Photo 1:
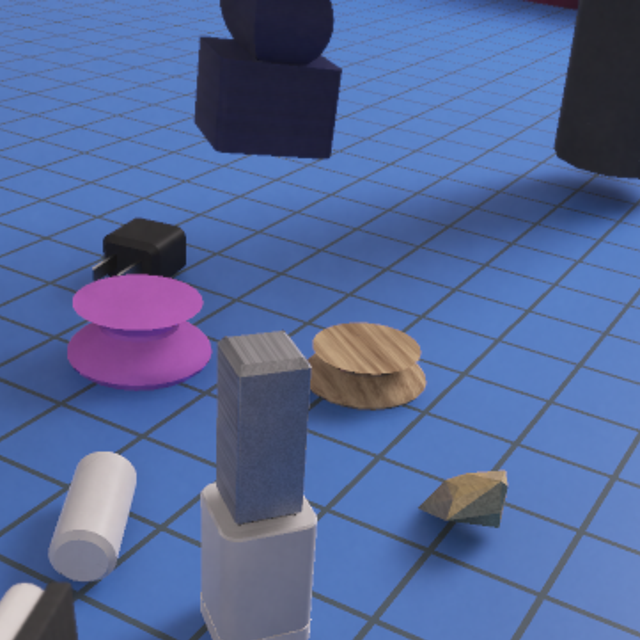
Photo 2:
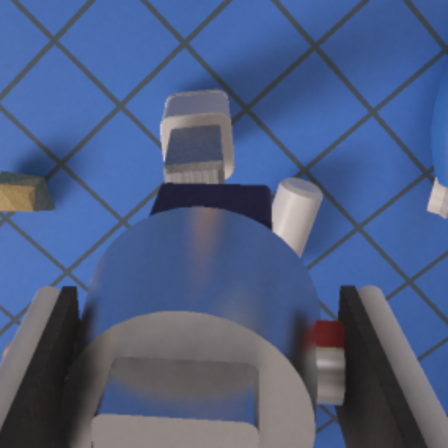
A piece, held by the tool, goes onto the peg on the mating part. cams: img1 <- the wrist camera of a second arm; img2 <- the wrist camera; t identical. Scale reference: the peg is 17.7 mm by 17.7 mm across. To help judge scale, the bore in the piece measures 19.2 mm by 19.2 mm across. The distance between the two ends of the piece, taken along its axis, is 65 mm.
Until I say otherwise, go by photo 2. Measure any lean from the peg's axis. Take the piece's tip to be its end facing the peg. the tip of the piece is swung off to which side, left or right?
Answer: right
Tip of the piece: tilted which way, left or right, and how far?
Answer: 4.6° to the right
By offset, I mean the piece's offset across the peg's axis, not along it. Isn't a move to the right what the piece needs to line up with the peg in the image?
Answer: No
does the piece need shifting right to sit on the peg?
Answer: no
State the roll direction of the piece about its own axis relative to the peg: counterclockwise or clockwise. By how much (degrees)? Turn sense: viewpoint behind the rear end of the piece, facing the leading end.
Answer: 4.8° clockwise
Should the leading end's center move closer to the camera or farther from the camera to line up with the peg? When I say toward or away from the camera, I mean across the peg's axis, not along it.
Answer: farther
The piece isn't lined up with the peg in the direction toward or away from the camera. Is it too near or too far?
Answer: Too near
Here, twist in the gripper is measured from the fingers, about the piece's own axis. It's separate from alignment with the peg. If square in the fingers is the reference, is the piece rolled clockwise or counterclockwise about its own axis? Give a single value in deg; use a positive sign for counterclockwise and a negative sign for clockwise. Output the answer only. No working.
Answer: +0.1
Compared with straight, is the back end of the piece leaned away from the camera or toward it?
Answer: Away from the camera
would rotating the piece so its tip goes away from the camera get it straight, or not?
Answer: yes
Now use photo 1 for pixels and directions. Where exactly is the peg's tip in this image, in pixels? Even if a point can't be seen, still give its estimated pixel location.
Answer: (264, 347)
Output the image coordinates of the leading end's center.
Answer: (260, 140)
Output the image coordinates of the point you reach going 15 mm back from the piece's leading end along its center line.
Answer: (268, 61)
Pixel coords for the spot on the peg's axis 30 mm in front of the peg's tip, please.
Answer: (268, 224)
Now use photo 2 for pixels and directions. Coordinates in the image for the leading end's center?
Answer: (215, 233)
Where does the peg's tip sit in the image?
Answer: (195, 193)
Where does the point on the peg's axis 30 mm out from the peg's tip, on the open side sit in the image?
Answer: (194, 236)
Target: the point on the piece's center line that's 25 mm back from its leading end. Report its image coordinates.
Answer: (205, 298)
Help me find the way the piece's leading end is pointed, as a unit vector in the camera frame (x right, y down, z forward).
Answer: [0.10, -0.39, 0.92]
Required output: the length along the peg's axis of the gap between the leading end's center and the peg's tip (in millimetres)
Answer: 51.7
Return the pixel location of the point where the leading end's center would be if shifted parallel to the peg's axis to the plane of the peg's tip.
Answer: (212, 158)
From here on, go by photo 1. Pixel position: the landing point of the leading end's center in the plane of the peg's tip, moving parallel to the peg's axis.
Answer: (253, 371)
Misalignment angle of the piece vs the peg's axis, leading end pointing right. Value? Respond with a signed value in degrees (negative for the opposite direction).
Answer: -3.9
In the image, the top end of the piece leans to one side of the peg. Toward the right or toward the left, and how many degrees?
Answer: Toward the right, 3.9°
